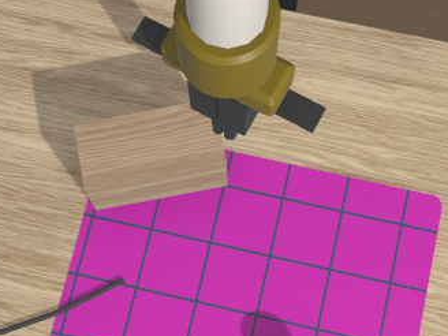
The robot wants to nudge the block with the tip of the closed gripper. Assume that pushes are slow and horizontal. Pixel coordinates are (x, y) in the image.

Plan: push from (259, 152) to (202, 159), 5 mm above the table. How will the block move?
It slides along with almost no turn.

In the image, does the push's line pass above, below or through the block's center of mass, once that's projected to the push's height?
Through it

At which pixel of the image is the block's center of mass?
(153, 156)
